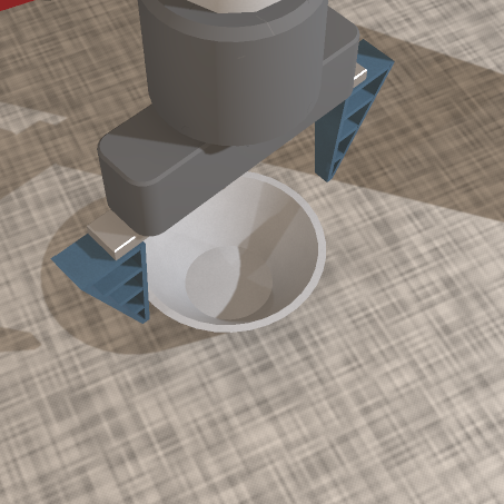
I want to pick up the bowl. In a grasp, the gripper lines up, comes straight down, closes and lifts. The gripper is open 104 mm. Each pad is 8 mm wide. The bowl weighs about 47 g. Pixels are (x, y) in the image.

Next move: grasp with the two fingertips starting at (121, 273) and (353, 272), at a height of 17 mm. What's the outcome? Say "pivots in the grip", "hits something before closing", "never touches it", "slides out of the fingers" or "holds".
holds
